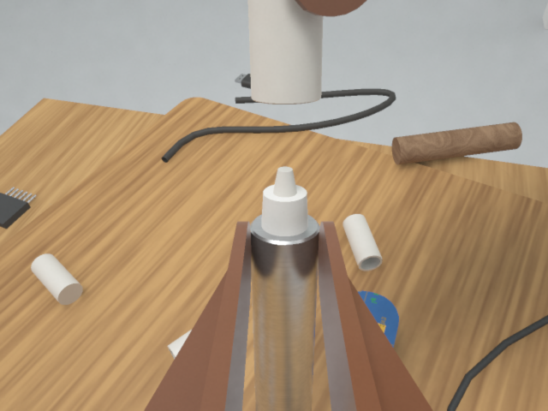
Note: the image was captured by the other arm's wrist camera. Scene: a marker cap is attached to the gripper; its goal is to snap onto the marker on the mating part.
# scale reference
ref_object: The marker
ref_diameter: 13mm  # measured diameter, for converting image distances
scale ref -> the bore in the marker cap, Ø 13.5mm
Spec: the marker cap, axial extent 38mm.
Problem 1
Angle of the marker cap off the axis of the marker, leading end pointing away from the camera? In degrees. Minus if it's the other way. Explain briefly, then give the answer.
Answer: If it were straight, the marker cap would be seen about 77° from end-on
It's seen about 80° from end-on
Its back end leans 80 - 77 = 3° further from the camera, so its leading end points nearer to the camera
Answer: -3

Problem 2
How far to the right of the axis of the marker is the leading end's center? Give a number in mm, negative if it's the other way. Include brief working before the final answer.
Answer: Leading end at (286, 98), marker at (285, 169)
Gap along the axis ≈ 18.6 mm
Pushed straight on, it lands at (285, 169)
Its miss has a component of 0.6 px to the right
Scale that way ≈ 3.82 px/mm
Offset = 0.6 / 3.82 = 0.2 mm
Answer: 0.2
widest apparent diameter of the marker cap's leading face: 70 px
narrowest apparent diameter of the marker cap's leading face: 12 px
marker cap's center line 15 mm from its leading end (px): (285, 32)
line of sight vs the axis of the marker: 68 degrees
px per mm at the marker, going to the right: 3.8
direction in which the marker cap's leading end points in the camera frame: [0.01, 0.92, 0.39]
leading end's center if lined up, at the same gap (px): (285, 98)
